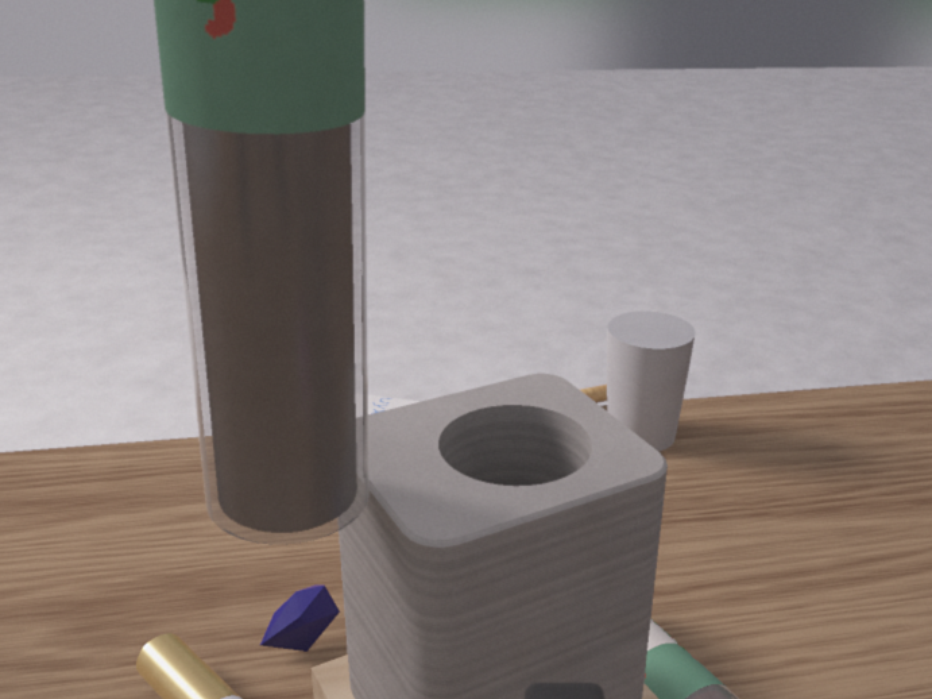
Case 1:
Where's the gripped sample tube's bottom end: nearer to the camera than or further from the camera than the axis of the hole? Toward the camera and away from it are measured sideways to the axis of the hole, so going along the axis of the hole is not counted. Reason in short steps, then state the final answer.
Tip at (289, 500), hole at (515, 442)
Gap along the axis ≈ 2.0 mm
Pushed straight in, it lands at (290, 509)
Its miss has a component of 56.8 px nearer to the camera
Scale that way ≈ 3.04 px/mm
Offset = 56.8 / 3.04 = 18.7 mm
Answer: nearer

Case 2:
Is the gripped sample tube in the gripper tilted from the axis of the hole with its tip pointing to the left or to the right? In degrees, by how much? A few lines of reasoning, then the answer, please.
Tip at (289, 500)
50 mm back along its center line: (273, 221)
If it were straight, that would be at (261, 219)
The difference has a component of 12.9 px to the right
At about 6.96 px/mm, that's 12.9 / 6.96 = 1.9 mm
Its rear end leans asin(1.9 / 50) = 2° that way, so its tip points to the left
Answer: left, 2 degrees

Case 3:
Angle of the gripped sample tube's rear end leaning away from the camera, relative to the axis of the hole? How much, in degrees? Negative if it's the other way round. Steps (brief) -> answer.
Tip at (289, 500)
50 mm back along its center line: (273, 221)
If it were straight, that would be at (261, 219)
The difference has a component of 1.4 px nearer to the camera
At about 2.37 px/mm, that's 1.4 / 2.37 = 0.6 mm
Its rear end leans asin(0.6 / 50) = 1° that way, so its tip points further from the camera
Answer: -1

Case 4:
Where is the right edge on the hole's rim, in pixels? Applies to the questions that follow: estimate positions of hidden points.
(591, 439)

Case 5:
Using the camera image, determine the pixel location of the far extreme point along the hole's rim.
(507, 404)

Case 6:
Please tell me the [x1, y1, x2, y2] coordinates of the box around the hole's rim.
[438, 404, 592, 485]

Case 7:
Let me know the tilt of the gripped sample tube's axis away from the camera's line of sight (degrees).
55 degrees

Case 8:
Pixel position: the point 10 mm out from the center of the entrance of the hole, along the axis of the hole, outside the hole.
(516, 397)
